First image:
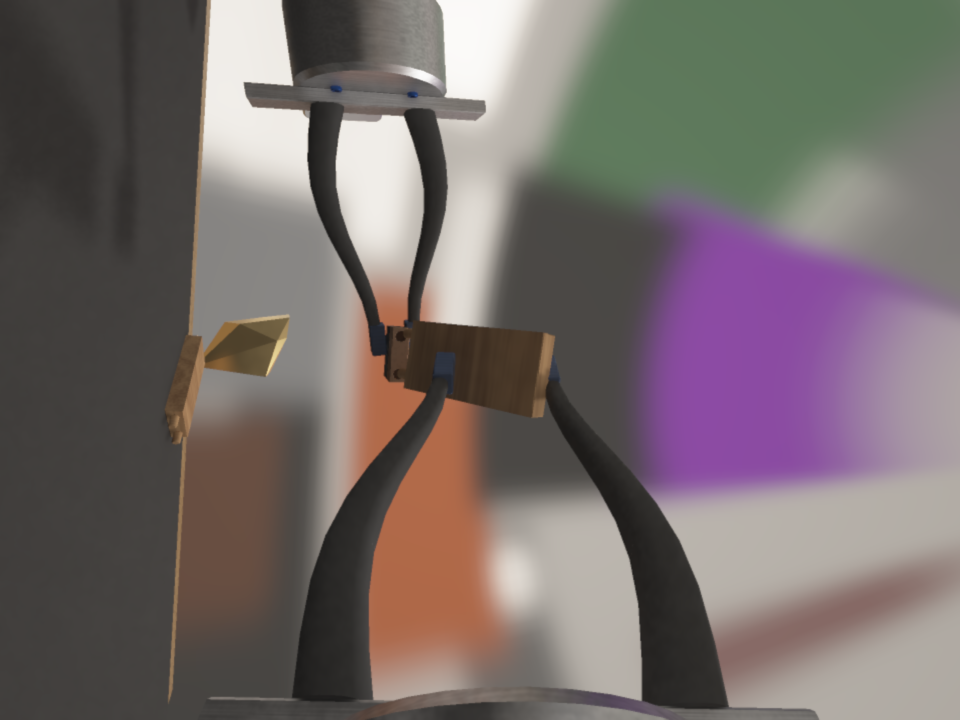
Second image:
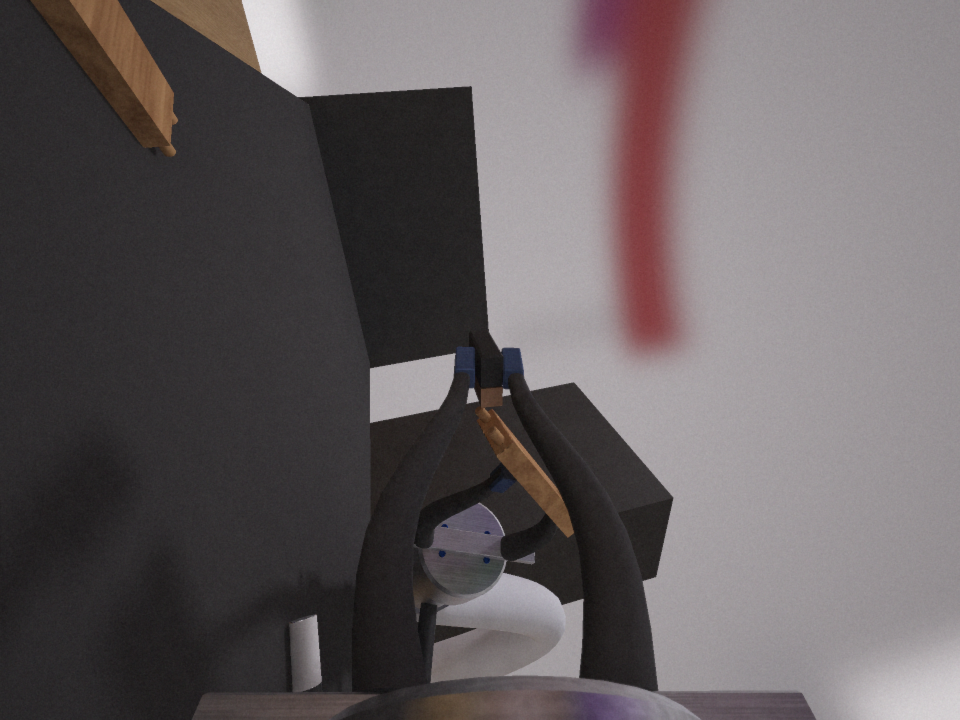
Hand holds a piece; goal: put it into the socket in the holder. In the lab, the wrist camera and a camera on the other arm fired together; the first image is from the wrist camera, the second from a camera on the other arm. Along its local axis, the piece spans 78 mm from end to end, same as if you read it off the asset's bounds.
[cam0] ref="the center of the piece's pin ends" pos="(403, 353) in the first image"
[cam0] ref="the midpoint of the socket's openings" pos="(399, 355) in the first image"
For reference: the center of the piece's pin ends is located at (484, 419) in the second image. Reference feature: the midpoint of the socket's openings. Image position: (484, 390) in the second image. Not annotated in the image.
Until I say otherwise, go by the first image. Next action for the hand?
Swing the piece's tail end 33.7 deg to the left and 2.7 deg toward the top of the picture, pivoting on its tip. Roll it 6.2 deg anticlockwise, as seen from its tail end. Move the piece 2.7 mm toward the bottom of the picture. Then push it straight in.

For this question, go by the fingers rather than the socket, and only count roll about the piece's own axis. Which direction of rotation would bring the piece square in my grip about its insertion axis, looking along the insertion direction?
Counterclockwise

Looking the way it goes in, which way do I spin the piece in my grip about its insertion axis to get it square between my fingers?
Counterclockwise
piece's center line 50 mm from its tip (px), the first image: (485, 366)
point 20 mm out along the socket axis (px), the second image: (484, 427)
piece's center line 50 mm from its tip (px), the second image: (536, 481)
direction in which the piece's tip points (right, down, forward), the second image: [-0.55, -0.71, -0.45]
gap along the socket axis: 13.5 mm
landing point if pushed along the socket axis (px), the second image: (484, 393)
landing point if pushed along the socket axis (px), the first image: (398, 350)

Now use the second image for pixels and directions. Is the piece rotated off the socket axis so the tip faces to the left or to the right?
left

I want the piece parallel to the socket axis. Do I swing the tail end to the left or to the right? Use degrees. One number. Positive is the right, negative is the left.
-33.1

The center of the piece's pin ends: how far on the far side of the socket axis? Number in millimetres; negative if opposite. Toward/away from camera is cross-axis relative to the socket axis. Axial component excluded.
-2.7
